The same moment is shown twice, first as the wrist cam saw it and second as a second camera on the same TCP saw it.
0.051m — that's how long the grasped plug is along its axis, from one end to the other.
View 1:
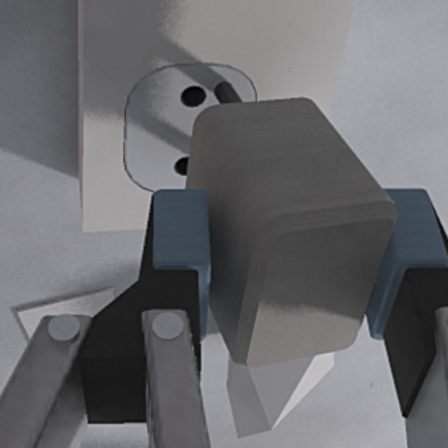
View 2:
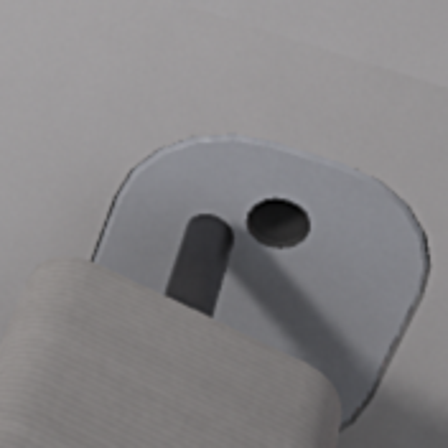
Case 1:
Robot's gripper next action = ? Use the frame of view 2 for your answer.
Tilt the grasped plug's rear end 9° to the right, pivoting on its tip. Shift the grasped plug 6.0 mm to the right and 0.6 mm toward the viewer. Then guide it straight in.
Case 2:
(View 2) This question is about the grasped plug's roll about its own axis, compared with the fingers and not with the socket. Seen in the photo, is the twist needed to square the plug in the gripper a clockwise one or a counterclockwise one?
It's a counterclockwise twist.
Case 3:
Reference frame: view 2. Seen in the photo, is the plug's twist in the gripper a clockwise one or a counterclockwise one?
It's a clockwise twist.
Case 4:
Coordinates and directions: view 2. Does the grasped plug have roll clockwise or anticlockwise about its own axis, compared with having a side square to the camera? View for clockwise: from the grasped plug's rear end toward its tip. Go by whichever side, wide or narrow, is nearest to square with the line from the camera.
clockwise
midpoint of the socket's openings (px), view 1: (189, 132)
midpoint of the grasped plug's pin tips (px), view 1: (216, 126)
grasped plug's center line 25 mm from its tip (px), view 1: (259, 198)
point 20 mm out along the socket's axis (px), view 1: (205, 192)
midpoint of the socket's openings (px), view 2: (244, 300)
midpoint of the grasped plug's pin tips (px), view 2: (177, 302)
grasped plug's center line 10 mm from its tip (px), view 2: (150, 387)
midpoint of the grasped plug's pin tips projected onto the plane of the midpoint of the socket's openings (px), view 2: (178, 296)
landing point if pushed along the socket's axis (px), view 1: (216, 124)
